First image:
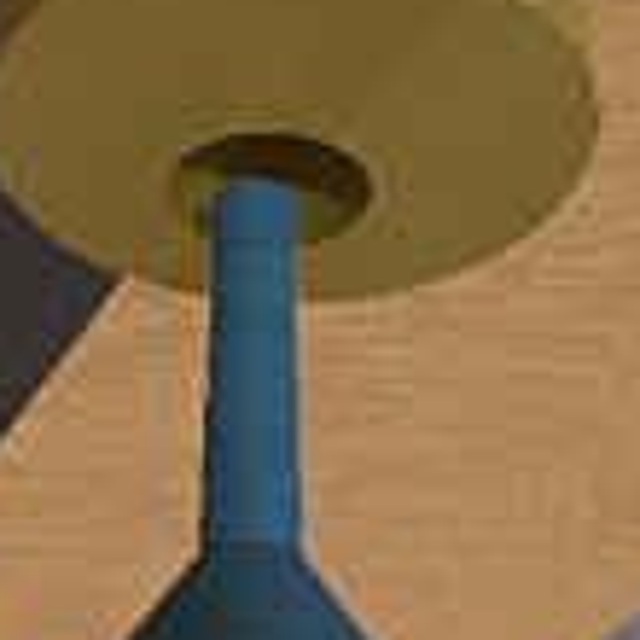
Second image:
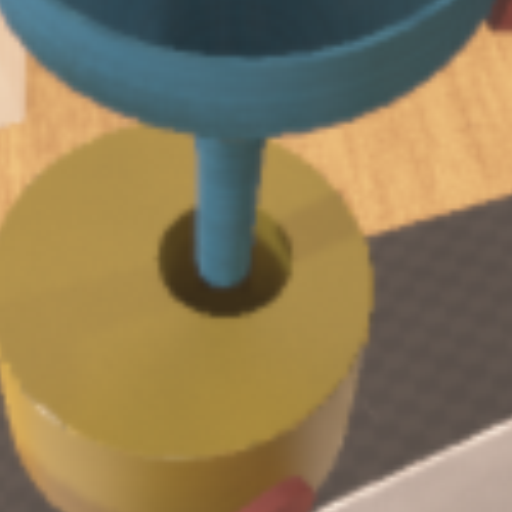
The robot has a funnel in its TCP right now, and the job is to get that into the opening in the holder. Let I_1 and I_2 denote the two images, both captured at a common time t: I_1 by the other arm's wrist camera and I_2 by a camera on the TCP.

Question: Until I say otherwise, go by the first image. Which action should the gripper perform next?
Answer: It's lined up and straight, so push it straight in.
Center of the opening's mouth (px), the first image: (268, 194)
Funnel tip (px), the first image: (254, 200)
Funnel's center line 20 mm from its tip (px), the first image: (251, 415)
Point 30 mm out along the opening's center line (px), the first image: (265, 520)
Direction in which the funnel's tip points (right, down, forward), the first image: [0.02, -0.91, 0.41]
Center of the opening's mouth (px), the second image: (225, 258)
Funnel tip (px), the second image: (223, 263)
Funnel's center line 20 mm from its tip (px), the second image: (228, 173)
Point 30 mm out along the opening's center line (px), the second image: (232, 117)
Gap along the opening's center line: 2 mm
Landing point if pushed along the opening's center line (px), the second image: (223, 270)
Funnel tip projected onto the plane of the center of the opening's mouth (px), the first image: (254, 185)
